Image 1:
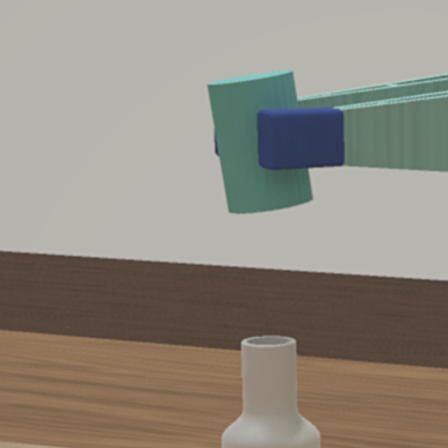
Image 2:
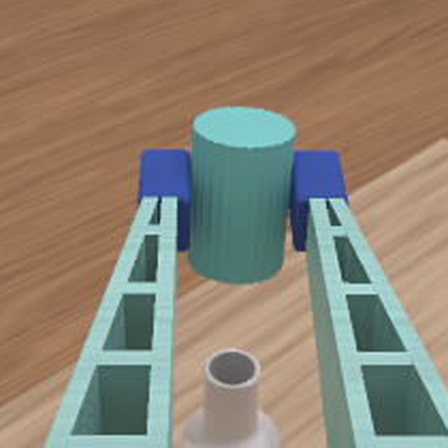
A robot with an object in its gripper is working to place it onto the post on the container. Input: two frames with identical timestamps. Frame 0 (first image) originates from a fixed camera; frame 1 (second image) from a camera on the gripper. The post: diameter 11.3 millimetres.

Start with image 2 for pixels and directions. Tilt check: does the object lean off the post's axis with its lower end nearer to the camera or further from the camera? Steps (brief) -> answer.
If it were straight, the object would be seen about 52° from end-on
It's seen about 59° from end-on
Its top leans 59 - 52 = 7° further from the camera, so its lower end points nearer to the camera
=> nearer
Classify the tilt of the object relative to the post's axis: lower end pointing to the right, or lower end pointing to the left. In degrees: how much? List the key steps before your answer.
Lower end at (234, 259)
20 mm back along its center line: (242, 159)
If it were straight, that would be at (237, 167)
The difference has a component of 4.0 px to the right
At about 5.83 px/mm, that's 4.0 / 5.83 = 0.7 mm
Its top leans asin(0.7 / 20) = 2° that way, so its lower end points to the left
=> 2 degrees left
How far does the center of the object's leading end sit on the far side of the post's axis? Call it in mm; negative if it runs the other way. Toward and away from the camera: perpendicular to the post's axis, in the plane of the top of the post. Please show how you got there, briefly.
Image 2: lower end at (234, 259), post at (232, 368)
Image 1: lower end at (270, 205), post at (268, 341)
Let g be the gap along the axis, d the offset away from image 2's camera, and s the offset to the right in image 2
s ≈ -0.1 mm
In image 2 it looks 19.4 mm out along the axis: 0.72 g + 0.7 d = 19.4
In image 1 it looks 27.7 mm out along the axis: 0.98 g - 0.06 d + 0.18 s = 27.7
Solving: g = 28.2 mm, d = -1.3 mm
=> -1.3
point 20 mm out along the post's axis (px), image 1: (266, 245)
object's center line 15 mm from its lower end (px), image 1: (259, 132)
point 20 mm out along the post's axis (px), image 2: (234, 290)
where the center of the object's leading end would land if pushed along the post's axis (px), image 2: (231, 372)
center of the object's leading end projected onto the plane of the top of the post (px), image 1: (274, 340)
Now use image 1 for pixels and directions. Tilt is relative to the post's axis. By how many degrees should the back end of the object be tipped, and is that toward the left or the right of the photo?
8°, toward the right.
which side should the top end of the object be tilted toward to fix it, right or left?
right
